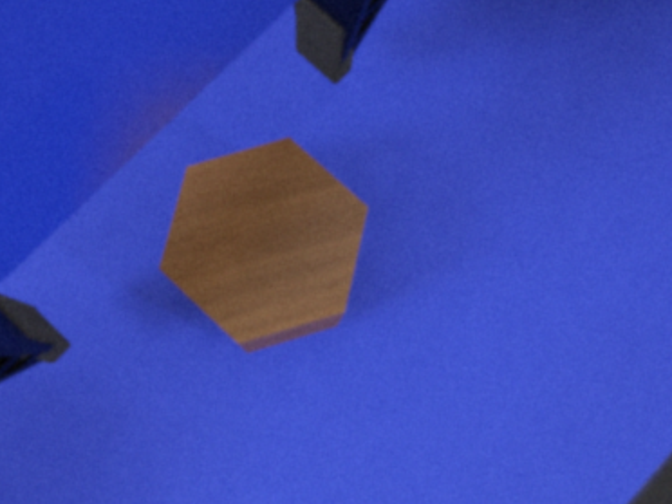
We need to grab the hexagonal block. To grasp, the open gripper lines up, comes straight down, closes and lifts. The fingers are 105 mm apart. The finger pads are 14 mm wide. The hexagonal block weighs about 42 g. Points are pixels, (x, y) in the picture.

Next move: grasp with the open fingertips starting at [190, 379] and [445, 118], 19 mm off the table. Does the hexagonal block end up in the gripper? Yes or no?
Yes
